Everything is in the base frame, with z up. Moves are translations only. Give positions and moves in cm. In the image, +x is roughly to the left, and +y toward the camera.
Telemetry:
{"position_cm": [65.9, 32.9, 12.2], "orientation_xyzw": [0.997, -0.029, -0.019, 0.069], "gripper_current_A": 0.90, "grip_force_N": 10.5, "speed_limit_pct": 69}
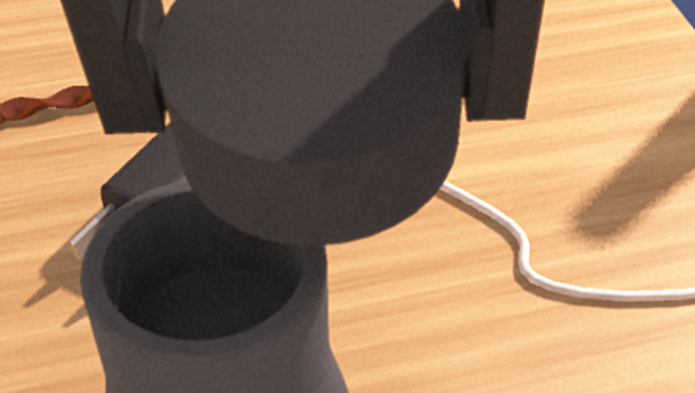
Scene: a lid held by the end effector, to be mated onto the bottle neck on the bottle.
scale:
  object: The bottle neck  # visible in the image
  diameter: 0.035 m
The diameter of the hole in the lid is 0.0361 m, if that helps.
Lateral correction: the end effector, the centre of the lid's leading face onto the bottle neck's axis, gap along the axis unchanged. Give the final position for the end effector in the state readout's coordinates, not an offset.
[67.6, 34.0, 12.2]
